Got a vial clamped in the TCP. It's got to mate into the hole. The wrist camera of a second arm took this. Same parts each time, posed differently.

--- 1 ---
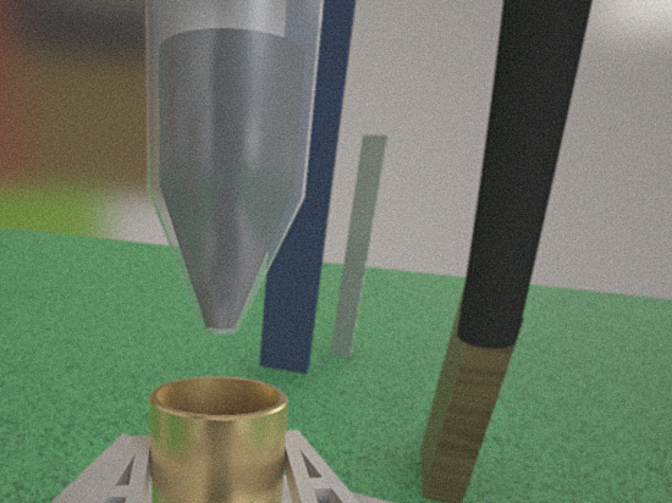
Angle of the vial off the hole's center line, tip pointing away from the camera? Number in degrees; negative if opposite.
5

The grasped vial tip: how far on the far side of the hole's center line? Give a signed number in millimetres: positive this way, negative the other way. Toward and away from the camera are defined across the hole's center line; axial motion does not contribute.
-12.0

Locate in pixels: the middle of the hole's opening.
(218, 394)

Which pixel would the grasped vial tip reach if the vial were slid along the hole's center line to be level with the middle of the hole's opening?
(218, 413)

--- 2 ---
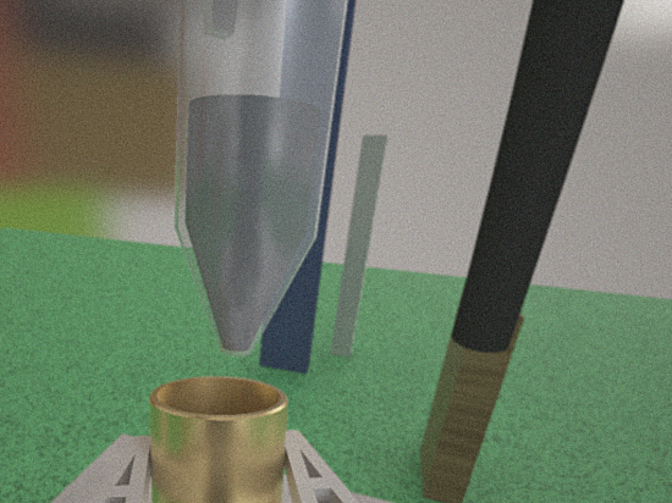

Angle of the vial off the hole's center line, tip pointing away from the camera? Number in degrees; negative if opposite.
7

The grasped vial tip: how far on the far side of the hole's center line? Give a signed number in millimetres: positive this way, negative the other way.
-5.1

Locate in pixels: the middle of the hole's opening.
(218, 394)

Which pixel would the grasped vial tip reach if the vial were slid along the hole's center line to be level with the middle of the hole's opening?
(234, 402)
